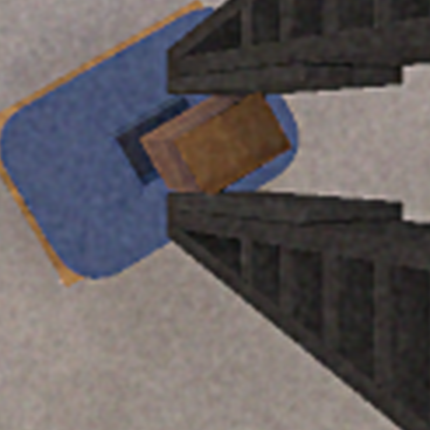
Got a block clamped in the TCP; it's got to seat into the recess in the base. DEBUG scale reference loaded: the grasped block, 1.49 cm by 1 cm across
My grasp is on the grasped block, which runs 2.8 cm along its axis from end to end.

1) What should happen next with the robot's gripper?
It's lined up and straight, so slide it straight in.

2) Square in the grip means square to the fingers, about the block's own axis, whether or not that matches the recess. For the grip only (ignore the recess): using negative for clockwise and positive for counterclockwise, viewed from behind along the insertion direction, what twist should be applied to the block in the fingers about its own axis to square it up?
-30°

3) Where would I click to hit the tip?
(190, 142)

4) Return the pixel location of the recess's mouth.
(165, 141)

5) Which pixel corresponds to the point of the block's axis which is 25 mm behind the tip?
(228, 143)

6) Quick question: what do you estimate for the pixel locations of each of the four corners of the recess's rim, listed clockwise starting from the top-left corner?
(116, 138), (186, 96), (214, 145), (144, 187)

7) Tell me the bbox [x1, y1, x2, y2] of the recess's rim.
[116, 96, 214, 187]

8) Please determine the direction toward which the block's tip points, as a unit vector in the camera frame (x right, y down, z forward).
[-0.17, -0.01, 0.98]

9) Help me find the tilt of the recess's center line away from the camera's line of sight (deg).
11°

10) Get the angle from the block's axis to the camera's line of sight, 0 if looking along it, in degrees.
13°

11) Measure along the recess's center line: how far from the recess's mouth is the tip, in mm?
Unclear from nearly end-on: about 6 to 26 mm. A look from the side would settle it.

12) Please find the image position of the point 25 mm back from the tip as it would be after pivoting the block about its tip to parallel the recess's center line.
(227, 142)

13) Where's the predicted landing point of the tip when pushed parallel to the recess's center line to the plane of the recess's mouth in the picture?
(165, 141)

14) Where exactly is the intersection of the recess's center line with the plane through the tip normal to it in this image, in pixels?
(190, 142)
